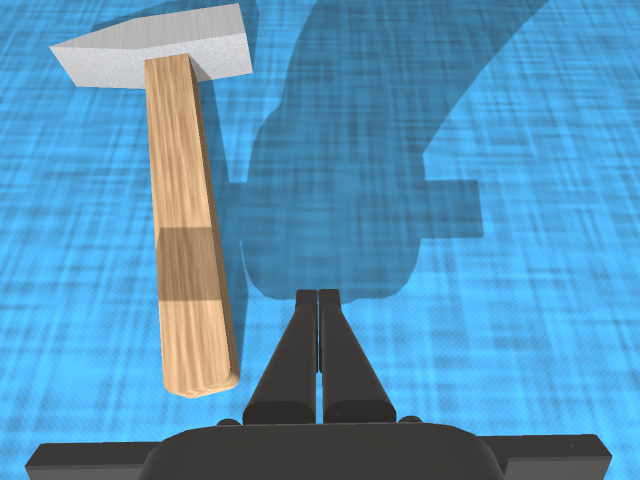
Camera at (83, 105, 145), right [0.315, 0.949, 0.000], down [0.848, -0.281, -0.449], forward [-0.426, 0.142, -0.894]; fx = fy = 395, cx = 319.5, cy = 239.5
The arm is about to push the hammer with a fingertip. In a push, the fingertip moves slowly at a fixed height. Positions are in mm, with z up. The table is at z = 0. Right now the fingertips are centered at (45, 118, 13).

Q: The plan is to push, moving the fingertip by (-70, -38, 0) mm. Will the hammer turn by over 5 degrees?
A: Yes
